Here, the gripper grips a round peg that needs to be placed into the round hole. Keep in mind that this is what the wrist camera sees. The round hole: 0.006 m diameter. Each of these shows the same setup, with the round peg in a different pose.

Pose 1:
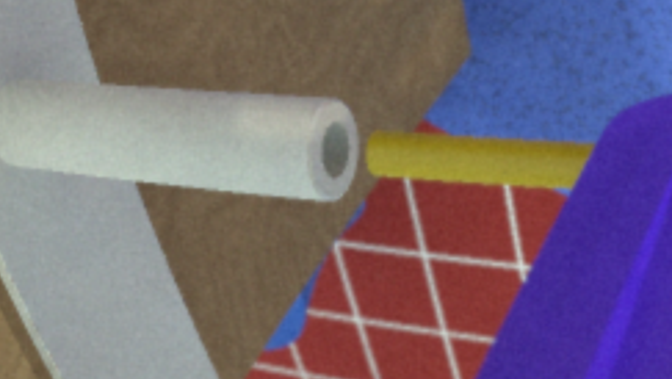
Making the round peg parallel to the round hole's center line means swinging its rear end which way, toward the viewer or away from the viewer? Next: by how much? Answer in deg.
0°
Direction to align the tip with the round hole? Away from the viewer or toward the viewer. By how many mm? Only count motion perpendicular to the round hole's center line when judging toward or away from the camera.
0.0 mm
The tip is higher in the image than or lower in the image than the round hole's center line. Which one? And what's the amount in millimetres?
0.0 mm
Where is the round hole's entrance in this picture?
(335, 150)

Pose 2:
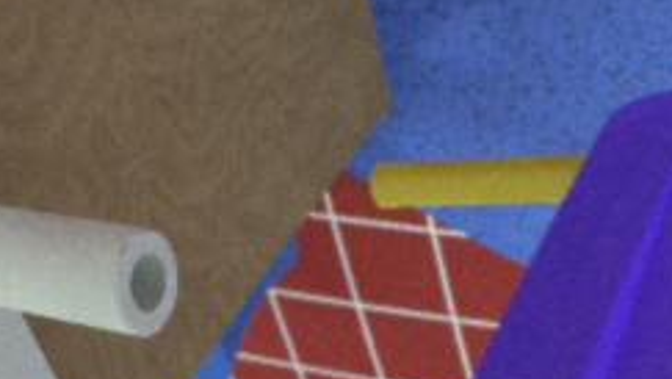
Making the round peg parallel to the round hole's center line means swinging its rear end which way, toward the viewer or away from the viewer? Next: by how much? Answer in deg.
2° away
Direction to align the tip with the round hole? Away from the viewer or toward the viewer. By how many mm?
14.0 mm toward
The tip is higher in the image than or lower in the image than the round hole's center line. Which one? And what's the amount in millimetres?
12.8 mm higher
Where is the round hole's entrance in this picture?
(148, 282)

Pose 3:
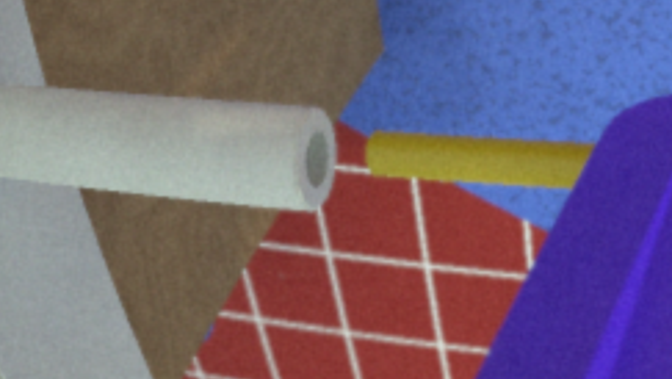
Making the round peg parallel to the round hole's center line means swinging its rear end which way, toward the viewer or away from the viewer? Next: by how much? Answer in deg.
7° away
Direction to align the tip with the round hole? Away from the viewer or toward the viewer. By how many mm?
1.4 mm toward
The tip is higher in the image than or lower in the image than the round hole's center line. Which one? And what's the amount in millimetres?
1.1 mm higher
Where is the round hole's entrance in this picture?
(317, 159)

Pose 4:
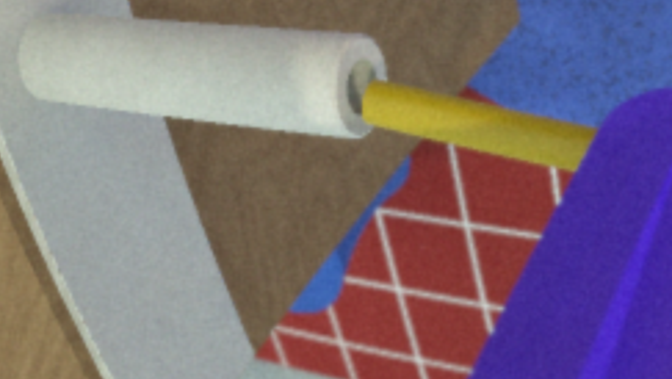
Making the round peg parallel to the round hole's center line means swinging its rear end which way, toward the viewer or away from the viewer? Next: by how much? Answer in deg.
6° toward
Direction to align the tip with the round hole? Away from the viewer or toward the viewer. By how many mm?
0.9 mm away
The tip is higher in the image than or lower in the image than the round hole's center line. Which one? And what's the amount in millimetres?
1.4 mm lower
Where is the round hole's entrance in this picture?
(362, 86)

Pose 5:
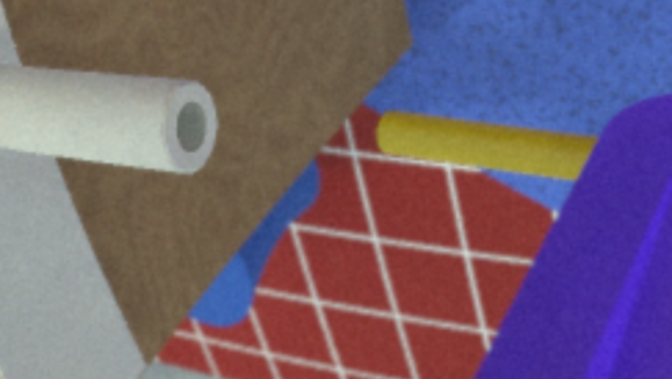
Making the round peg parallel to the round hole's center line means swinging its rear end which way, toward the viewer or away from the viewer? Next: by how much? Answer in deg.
4° away
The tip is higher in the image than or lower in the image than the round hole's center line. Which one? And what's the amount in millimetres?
1.5 mm higher
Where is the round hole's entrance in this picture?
(191, 127)

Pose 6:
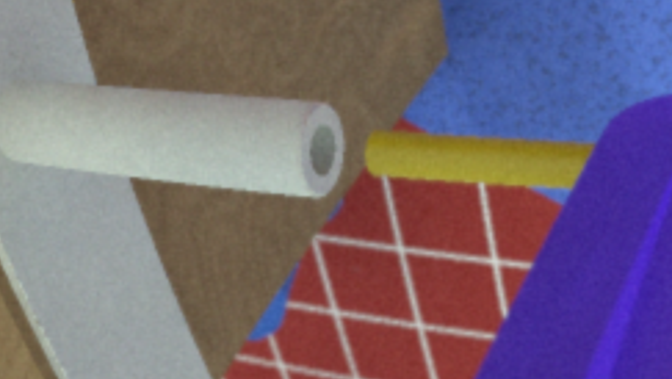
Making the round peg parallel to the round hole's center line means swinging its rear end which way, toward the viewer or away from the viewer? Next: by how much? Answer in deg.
1° away
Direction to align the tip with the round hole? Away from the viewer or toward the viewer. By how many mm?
7.8 mm away
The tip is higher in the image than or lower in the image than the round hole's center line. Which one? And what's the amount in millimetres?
0.2 mm higher
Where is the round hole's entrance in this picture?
(323, 150)

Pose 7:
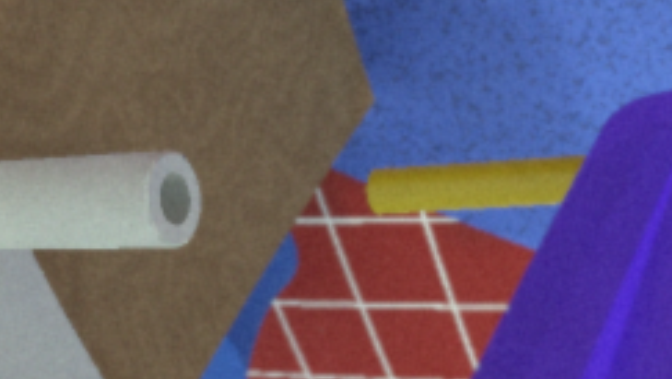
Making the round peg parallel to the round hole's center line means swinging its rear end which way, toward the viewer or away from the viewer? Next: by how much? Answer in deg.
0°
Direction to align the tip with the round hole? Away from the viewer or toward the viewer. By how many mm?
0.2 mm toward
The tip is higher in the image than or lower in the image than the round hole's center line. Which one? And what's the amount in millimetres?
0.3 mm lower
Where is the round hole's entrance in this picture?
(175, 198)

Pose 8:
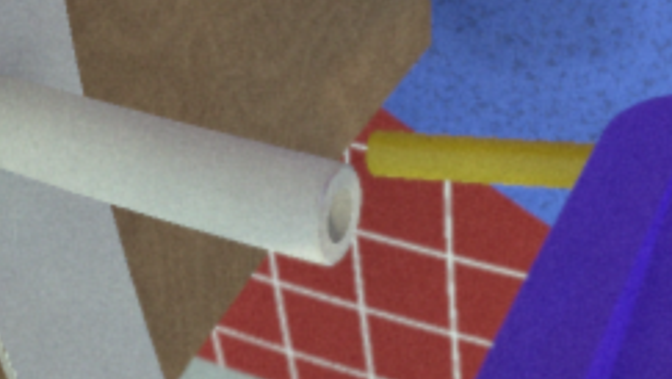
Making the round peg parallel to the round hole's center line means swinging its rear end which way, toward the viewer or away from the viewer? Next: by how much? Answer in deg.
6° away
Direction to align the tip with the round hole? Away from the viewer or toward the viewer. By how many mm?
0.8 mm toward
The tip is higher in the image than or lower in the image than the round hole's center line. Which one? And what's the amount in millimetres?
7.3 mm higher
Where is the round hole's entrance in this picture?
(340, 215)
